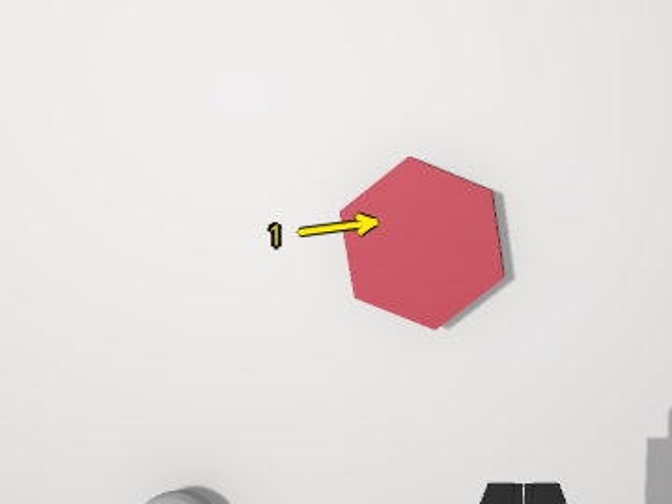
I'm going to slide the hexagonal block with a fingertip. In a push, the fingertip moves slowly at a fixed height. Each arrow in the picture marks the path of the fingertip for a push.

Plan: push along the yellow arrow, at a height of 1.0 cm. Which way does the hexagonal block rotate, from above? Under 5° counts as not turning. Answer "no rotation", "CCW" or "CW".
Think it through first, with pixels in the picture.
The push goes from (300, 232) to (374, 222).
In the picture, it goes mostly right.
The center of mass is at (424, 243).
The push's line passes above the center of mass.
Pushing right, above the center of mass, turns it clockwise.
Answer: CW
